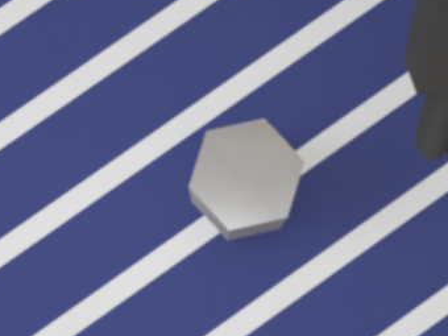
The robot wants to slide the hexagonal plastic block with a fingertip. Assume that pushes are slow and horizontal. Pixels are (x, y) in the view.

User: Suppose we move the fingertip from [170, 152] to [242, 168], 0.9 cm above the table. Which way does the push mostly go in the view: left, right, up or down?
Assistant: right

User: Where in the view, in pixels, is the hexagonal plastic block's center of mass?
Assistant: [244, 182]

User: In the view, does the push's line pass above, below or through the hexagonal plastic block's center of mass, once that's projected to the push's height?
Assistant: Above it

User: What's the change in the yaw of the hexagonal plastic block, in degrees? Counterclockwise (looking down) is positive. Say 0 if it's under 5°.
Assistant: -30
